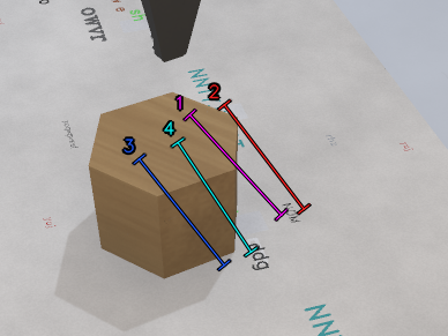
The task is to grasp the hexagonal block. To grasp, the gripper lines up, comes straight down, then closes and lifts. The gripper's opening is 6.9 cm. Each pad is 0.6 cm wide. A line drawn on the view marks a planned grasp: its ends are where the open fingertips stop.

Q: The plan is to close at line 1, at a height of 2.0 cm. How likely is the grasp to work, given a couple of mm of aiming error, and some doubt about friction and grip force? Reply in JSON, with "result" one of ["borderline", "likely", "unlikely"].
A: {"result": "unlikely"}
